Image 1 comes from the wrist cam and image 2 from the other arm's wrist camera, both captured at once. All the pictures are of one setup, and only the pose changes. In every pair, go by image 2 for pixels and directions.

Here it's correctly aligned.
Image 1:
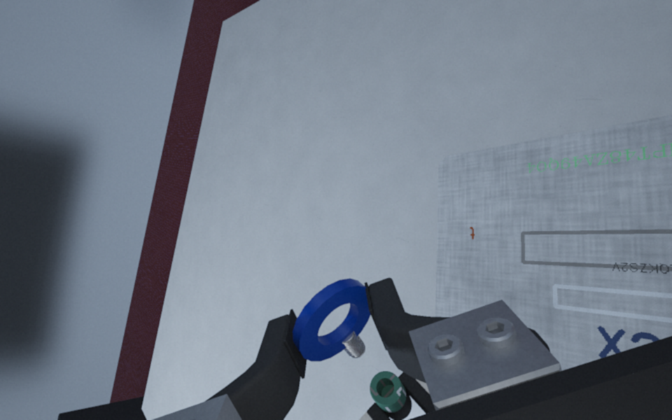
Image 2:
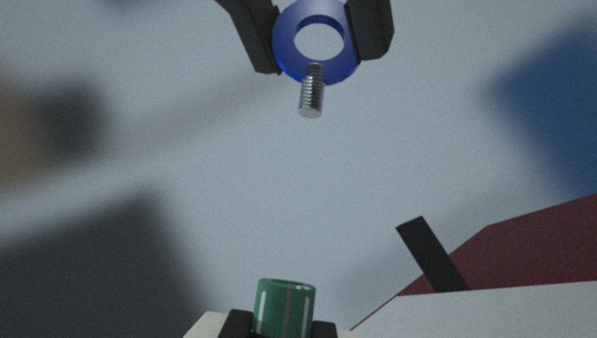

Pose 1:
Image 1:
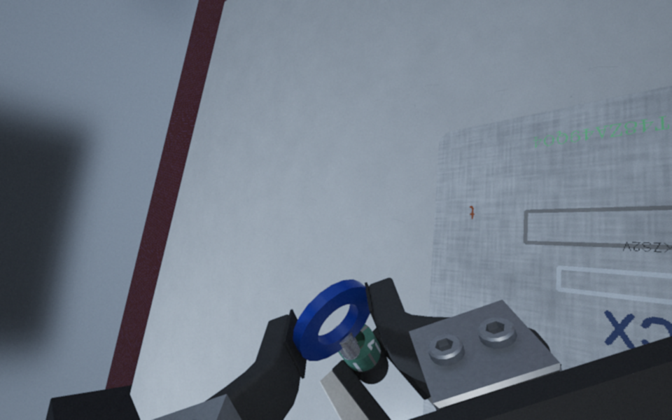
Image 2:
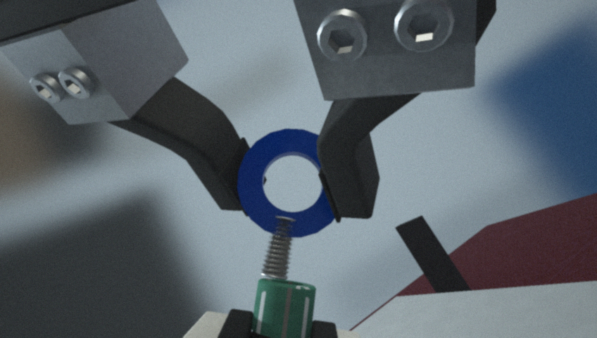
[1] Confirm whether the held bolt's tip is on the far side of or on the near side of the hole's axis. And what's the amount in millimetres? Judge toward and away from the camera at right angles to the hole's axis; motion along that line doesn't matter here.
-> 2 mm to the near side

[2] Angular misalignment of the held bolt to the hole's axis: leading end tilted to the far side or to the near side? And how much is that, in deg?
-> 1.9 degrees to the far side

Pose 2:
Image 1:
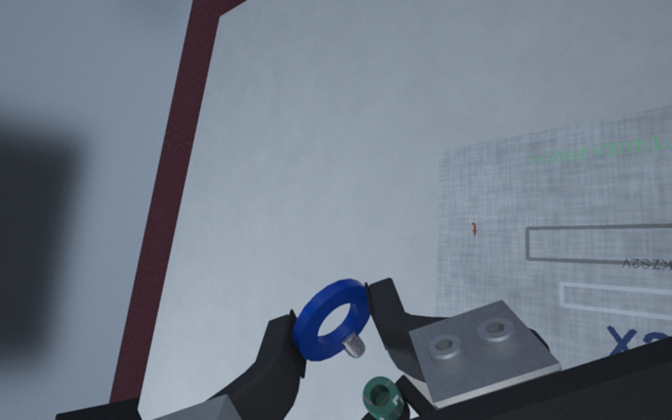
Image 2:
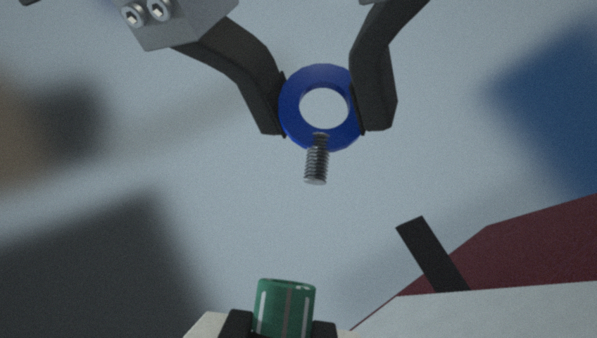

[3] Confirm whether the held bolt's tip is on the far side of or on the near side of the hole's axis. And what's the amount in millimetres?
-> 6 mm to the far side

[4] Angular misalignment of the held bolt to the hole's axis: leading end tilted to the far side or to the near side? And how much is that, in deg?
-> 0.0 degrees

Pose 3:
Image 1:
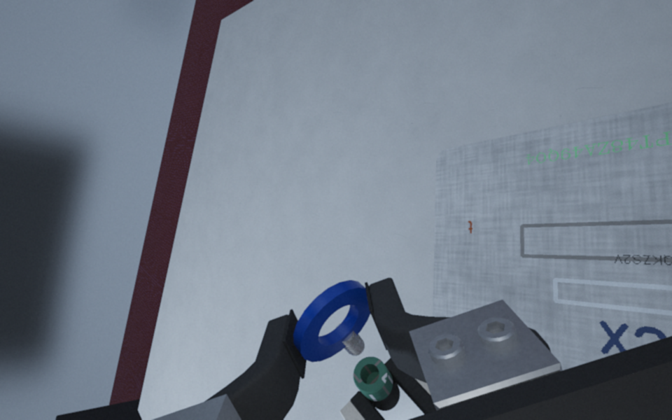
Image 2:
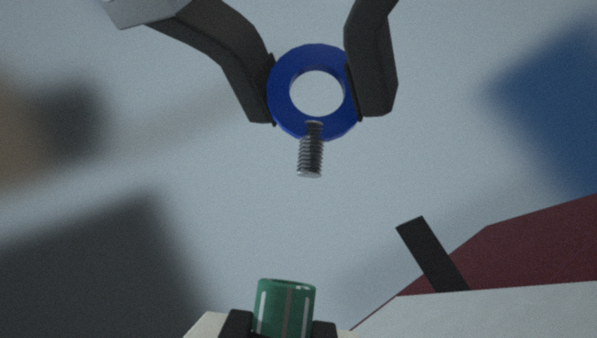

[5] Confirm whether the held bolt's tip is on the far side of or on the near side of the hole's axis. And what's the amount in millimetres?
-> 1 mm to the near side

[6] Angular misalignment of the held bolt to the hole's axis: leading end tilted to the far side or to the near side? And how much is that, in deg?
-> 3.2 degrees to the far side

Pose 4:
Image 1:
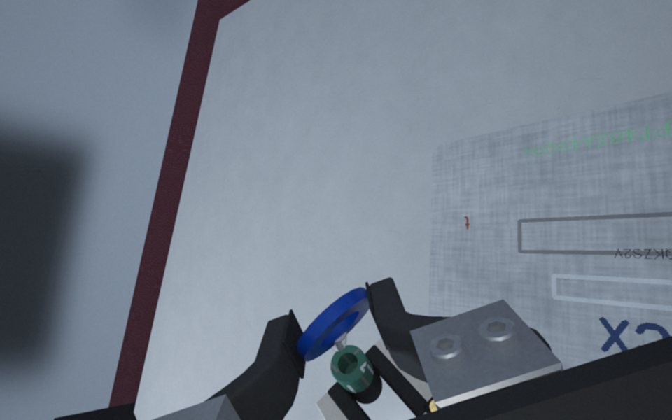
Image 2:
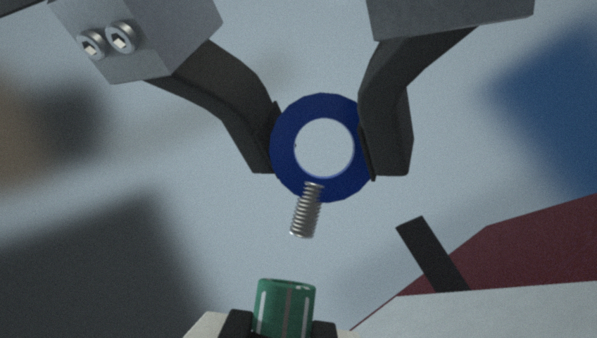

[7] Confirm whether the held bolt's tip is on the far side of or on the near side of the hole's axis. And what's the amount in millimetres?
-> 2 mm to the far side

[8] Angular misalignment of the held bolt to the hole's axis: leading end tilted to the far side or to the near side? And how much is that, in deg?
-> 19.9 degrees to the far side
